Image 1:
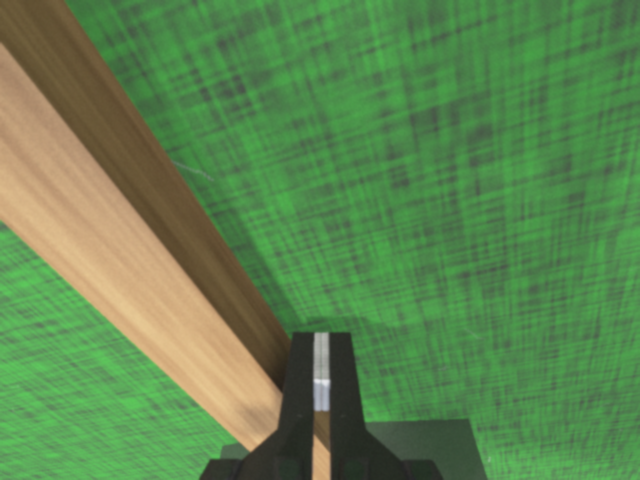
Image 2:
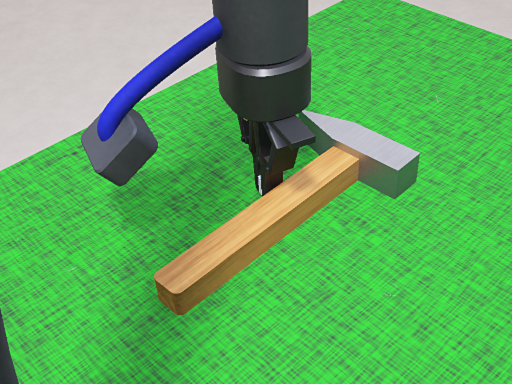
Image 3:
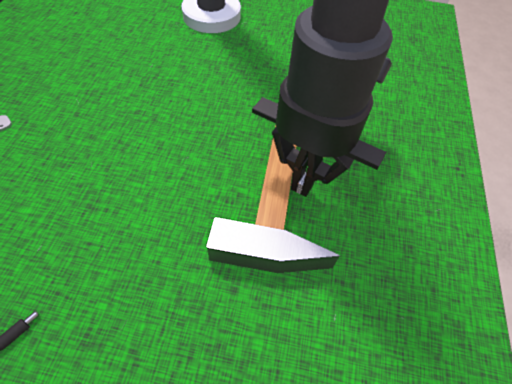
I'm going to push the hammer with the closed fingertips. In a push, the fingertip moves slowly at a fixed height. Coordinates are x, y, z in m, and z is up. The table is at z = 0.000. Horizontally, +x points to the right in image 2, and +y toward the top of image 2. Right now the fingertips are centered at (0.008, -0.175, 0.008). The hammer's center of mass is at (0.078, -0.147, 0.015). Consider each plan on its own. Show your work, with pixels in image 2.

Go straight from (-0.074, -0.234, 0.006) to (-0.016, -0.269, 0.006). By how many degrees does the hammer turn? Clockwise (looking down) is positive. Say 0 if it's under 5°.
Center of mass: (351, 159)
Path: (161, 247) to (236, 279)
Looking along the push, its line passes 0.153 m right of the center of mass.
Pushing on the right turns it counterclockwise.
Answer: -16

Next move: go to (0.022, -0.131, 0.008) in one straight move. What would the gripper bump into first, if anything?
Path of the gripper's tip: (269, 190) to (284, 157)
Height above the table: 0.008 m to 0.008 m
Nothing is in the way.
Answer: Nothing

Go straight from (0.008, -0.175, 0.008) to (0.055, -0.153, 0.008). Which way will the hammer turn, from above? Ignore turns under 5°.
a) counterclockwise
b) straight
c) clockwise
Center of mass: (351, 159)
Path: (269, 190) to (325, 171)
Looking along the push, its line passes 0.003 m left of the center of mass.
The fingertip meets that side 69° from head-on, so it slides along it, and the force ends up right of the center of mass.
That turns it counterclockwise.
Answer: a

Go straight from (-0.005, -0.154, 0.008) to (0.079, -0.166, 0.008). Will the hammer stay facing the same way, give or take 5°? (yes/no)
Center of mass: (351, 159)
Path: (252, 174) to (355, 180)
Looking along the push, its line passes 0.019 m right of the center of mass.
Pushing on the right turns it counterclockwise.
Answer: no

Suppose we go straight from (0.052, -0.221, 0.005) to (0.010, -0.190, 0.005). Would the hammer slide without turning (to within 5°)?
Center of mass: (351, 159)
Path: (327, 231) to (272, 206)
Looking along the push, its line passes 0.075 m left of the center of mass.
Pushing on the left turns it clockwise.
Answer: No
